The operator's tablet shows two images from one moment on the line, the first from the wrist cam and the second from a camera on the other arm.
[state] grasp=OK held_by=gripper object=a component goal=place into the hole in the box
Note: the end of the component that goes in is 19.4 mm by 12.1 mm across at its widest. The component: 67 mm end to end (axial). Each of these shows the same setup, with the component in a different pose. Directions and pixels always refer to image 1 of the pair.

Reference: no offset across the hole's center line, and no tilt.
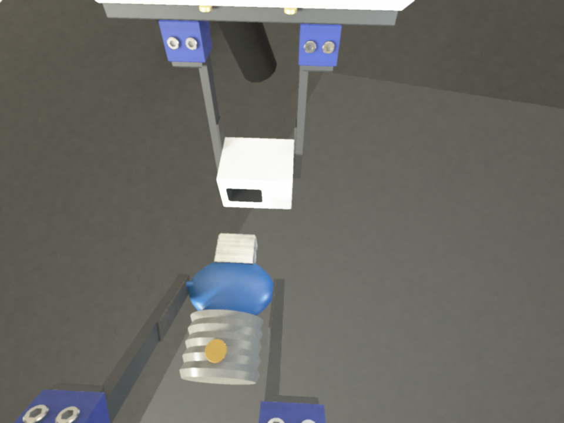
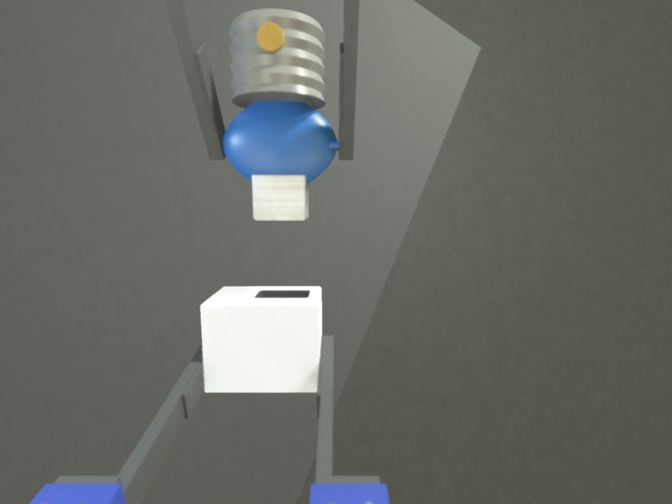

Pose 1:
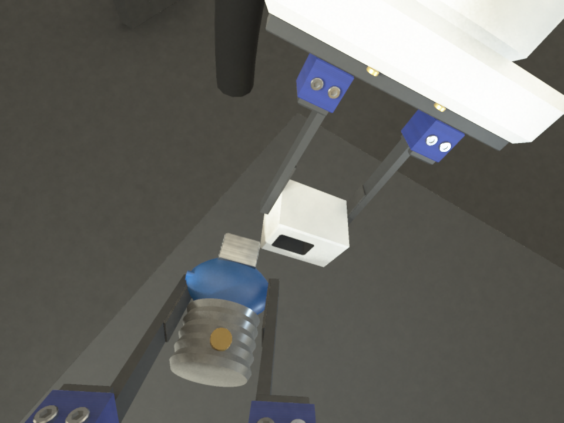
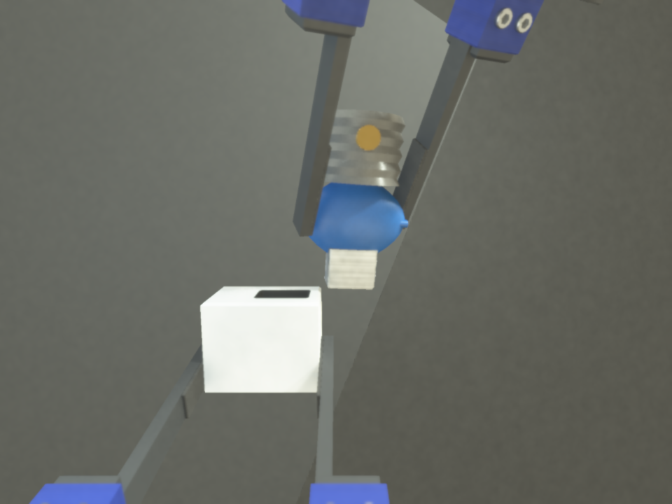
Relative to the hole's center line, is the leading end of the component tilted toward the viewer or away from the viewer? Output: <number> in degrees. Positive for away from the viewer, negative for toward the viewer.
5.3
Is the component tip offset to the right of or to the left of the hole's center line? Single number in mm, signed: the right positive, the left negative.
-28.0
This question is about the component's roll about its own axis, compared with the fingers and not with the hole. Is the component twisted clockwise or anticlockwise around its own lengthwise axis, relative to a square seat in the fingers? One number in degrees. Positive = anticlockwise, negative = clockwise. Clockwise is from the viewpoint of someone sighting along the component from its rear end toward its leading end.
-17.3
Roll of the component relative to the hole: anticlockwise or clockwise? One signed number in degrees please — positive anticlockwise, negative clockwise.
7.4
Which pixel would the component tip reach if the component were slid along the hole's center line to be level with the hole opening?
(241, 241)
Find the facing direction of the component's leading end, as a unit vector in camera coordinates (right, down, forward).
[0.10, -0.72, 0.69]

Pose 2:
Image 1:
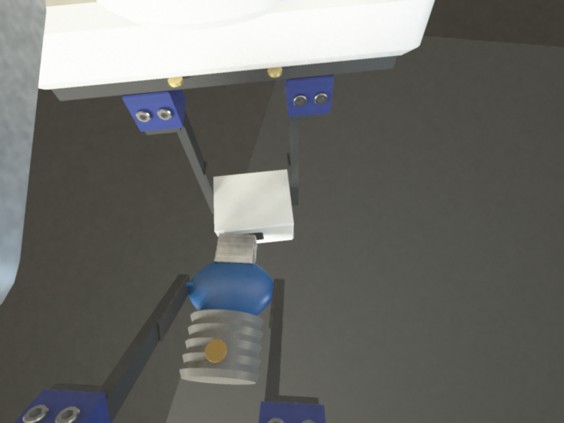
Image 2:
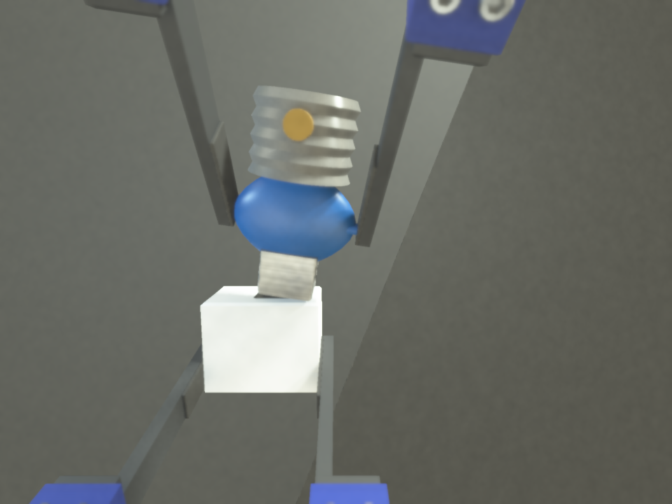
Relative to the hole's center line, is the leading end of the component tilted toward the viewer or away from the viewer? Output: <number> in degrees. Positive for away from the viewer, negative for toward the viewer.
9.4
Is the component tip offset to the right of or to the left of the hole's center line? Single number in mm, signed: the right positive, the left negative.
-3.6
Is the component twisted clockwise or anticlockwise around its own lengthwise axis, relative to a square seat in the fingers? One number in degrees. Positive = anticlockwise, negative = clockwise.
0.0
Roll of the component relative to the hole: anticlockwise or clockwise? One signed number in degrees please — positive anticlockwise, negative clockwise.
-1.9
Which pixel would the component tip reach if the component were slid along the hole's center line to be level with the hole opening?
(238, 233)
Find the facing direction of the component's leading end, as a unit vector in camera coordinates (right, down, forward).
[0.05, -0.83, 0.55]

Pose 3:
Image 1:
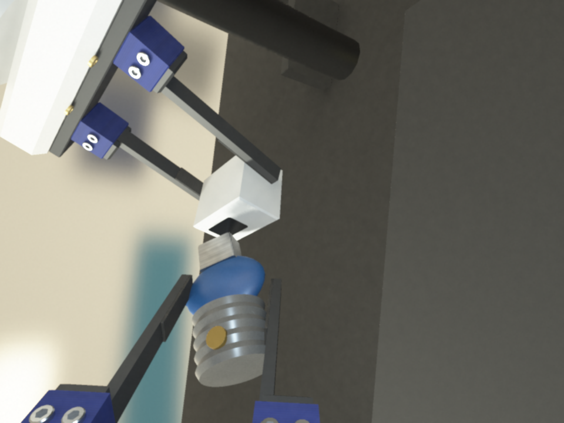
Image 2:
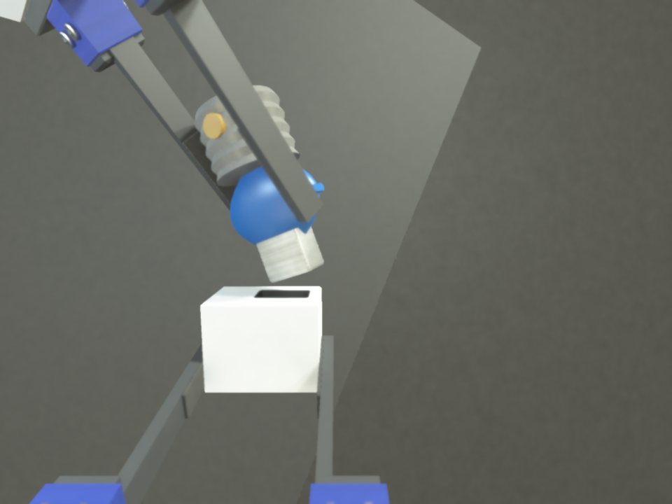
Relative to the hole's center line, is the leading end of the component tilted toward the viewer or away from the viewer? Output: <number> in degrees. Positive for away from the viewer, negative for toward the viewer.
15.2
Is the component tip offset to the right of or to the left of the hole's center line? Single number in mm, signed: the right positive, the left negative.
-3.4
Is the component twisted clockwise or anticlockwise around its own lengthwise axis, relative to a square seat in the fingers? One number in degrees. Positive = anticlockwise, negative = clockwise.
20.9
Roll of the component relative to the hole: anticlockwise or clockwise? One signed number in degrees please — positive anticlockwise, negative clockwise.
-26.9
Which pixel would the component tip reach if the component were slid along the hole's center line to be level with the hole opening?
(220, 231)
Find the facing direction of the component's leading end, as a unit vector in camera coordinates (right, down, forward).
[-0.25, -0.69, 0.68]
